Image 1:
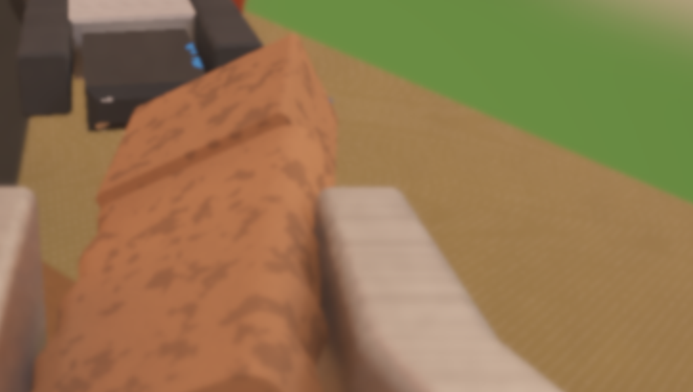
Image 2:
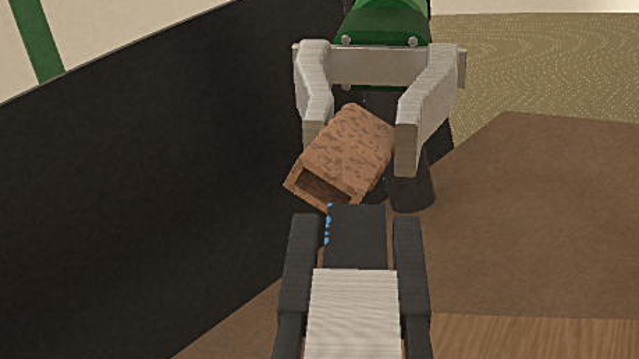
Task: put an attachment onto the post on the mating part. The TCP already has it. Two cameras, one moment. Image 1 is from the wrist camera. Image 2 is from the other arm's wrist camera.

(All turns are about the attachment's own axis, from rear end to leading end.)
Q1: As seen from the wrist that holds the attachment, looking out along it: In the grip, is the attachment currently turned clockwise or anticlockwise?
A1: anticlockwise
